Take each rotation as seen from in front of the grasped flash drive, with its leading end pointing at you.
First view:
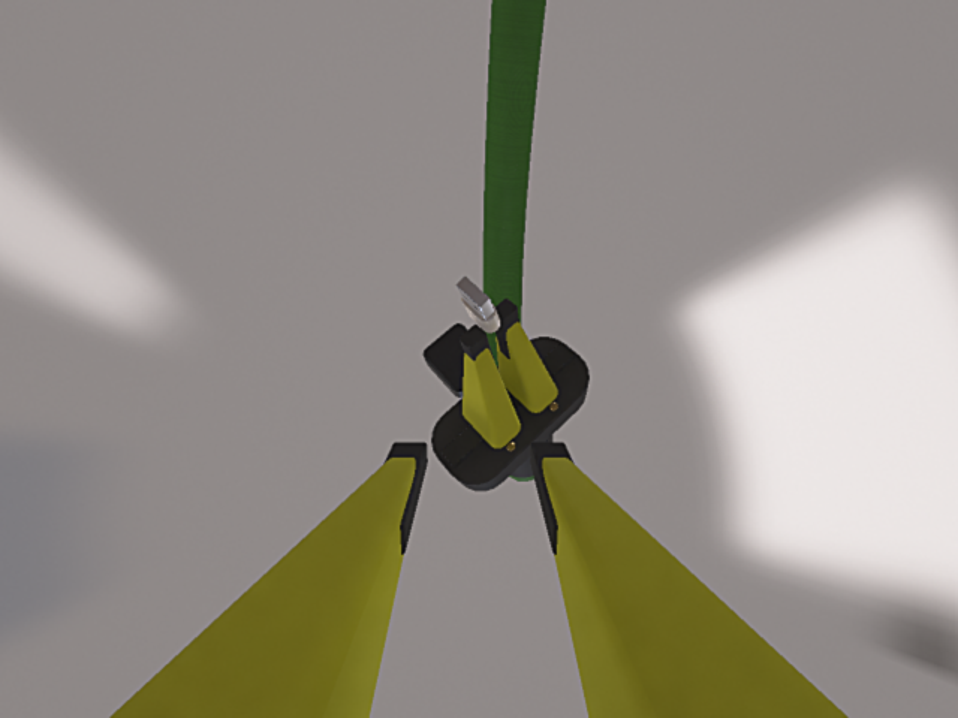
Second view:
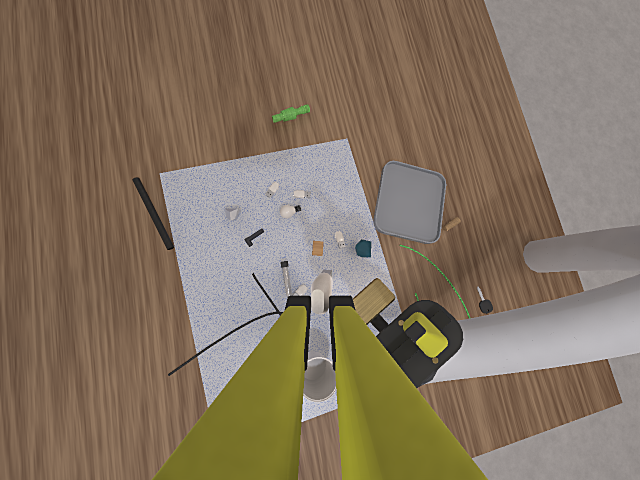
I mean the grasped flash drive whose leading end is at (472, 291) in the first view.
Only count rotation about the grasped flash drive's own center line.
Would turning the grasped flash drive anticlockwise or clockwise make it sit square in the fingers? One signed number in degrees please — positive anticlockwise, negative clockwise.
-1
